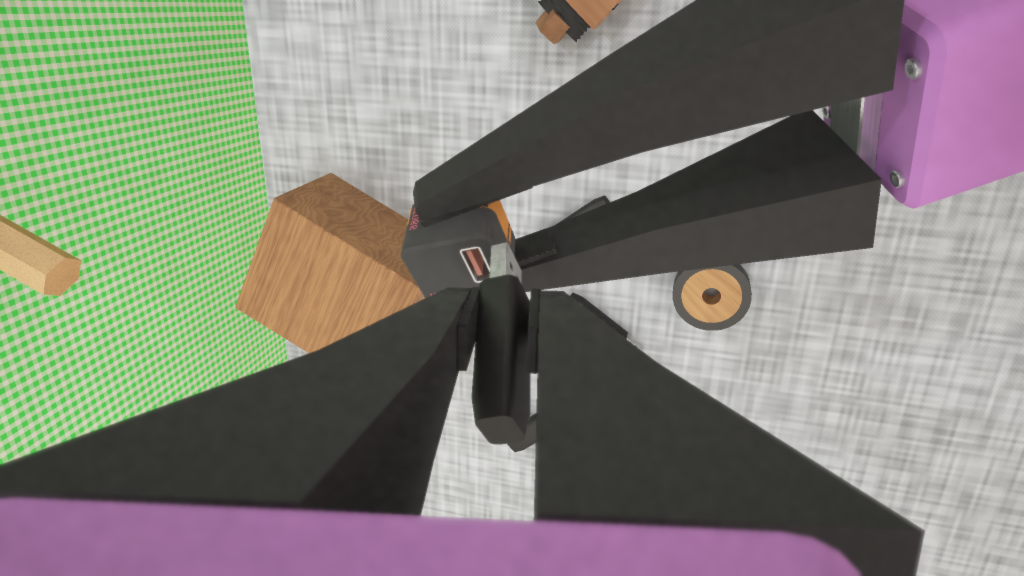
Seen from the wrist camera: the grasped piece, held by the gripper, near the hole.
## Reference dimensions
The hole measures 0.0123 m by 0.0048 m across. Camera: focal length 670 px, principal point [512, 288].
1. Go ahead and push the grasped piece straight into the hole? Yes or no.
No. Move the grasped piece 7.7 mm left and 4.7 mm to the far side. Then guide it straight in.

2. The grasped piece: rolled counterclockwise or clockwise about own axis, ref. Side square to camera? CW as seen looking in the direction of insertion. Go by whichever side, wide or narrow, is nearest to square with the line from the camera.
counterclockwise

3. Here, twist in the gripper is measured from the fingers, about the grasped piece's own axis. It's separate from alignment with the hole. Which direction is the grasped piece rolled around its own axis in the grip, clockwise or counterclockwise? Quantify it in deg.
counterclockwise, 18 degrees
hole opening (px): [477, 265]
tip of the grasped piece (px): [506, 258]
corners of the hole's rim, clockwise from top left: [461, 250], [478, 247], [492, 278], [476, 281]
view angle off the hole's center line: 46 degrees
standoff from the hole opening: 1.1 mm
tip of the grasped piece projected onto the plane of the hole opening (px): [507, 255]
